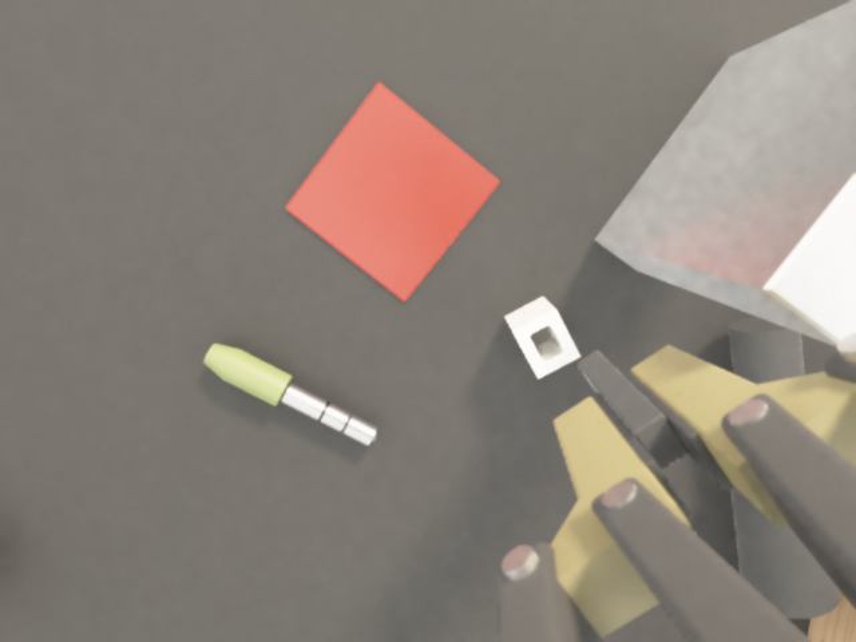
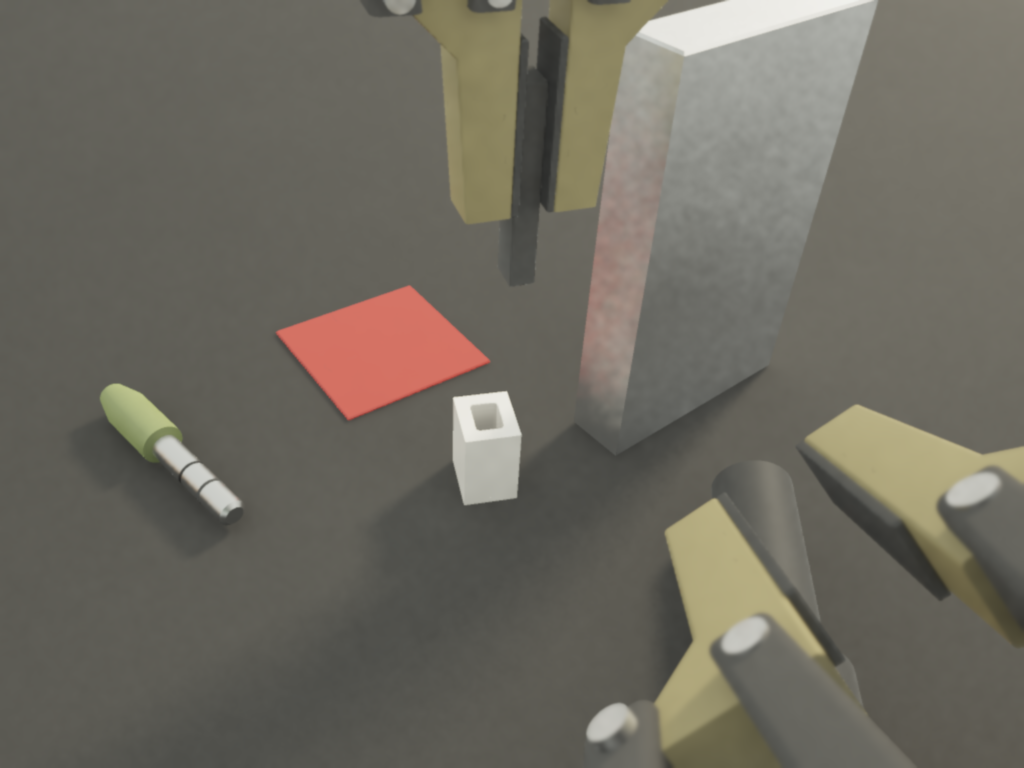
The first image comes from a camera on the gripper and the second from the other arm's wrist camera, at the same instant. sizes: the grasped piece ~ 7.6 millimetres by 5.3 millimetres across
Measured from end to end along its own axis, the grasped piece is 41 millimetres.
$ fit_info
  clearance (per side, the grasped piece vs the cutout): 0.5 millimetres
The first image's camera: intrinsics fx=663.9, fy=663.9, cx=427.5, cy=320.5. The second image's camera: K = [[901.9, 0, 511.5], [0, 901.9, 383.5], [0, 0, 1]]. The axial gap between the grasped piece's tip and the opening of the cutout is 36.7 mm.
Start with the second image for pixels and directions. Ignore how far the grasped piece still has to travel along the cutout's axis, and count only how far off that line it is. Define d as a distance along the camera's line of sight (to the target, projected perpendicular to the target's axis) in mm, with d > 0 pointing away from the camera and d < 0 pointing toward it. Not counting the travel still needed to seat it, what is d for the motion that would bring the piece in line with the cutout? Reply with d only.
-1.6
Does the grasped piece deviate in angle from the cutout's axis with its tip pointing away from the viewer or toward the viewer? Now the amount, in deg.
0°
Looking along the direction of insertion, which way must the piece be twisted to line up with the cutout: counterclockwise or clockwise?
clockwise
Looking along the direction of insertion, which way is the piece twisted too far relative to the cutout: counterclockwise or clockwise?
counterclockwise
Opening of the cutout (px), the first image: (546, 343)
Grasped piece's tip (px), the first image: (596, 370)
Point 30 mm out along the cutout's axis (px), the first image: (569, 374)
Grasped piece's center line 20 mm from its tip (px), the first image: (623, 400)
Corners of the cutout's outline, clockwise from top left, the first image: (528, 335), (550, 324), (564, 352), (543, 363)
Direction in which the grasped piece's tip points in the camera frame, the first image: [0.01, -0.19, 0.98]
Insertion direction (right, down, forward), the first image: [0.01, -0.19, 0.98]
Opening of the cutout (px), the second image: (486, 416)
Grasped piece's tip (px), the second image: (515, 275)
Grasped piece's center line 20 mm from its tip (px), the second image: (520, 184)
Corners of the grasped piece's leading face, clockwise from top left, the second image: (496, 267), (521, 263), (535, 283), (509, 288)
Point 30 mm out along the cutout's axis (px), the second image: (491, 306)
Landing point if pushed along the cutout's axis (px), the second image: (507, 412)
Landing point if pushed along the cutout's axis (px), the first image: (562, 333)
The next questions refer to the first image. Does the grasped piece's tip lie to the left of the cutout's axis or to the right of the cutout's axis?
Right
